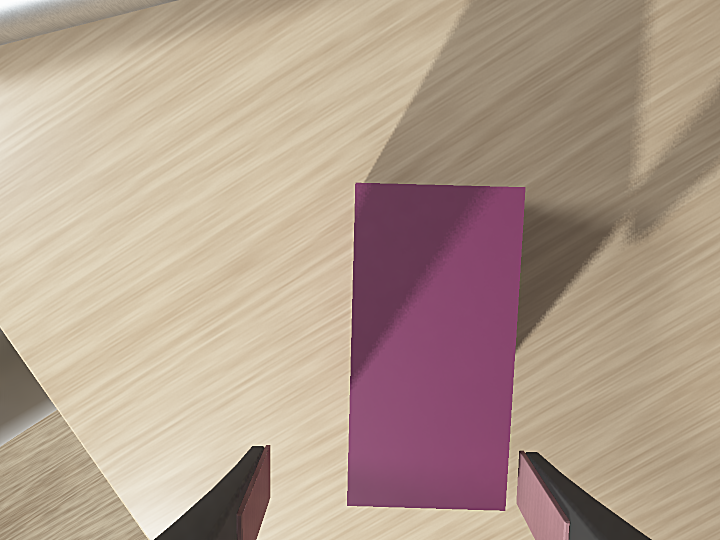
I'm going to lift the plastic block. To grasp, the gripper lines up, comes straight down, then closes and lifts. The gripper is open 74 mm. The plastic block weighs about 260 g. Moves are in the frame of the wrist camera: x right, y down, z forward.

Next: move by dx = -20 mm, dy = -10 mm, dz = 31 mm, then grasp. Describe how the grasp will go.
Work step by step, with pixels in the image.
Open fingertips: (229, 411) and (436, 416)
Their height above the table: 31 mm
Way in: a finger hits the plastic block at (454, 495).
Answer: A finger hits the plastic block on the way in.

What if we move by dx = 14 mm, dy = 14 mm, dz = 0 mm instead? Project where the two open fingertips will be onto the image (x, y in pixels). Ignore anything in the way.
(316, 518) and (563, 523)

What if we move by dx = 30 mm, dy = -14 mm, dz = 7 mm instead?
(370, 420) and (608, 425)
